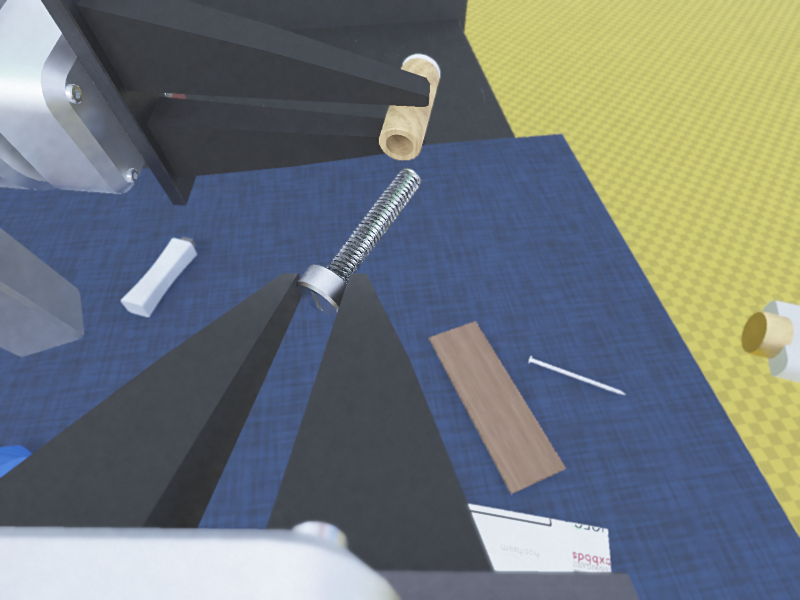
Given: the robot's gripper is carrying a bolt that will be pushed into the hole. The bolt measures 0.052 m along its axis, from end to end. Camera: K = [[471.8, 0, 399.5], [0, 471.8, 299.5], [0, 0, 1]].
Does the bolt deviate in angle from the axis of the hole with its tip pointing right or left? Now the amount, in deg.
right, 18.3°
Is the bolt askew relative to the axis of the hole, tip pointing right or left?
right
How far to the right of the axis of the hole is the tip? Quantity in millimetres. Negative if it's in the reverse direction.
6.2
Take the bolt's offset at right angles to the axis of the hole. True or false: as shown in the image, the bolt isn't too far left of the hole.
True
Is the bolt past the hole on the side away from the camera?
Yes
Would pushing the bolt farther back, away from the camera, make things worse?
Yes
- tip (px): (410, 177)
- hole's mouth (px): (399, 145)
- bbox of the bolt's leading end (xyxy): [400, 168, 421, 186]
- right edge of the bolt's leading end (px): (420, 183)
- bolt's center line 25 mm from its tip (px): (369, 232)
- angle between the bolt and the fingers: 45.8°
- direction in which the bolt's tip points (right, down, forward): [0.51, -0.76, 0.39]
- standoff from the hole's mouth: 5.7 mm
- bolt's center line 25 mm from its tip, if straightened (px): (394, 241)
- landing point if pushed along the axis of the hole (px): (414, 164)
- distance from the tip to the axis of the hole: 8.8 mm
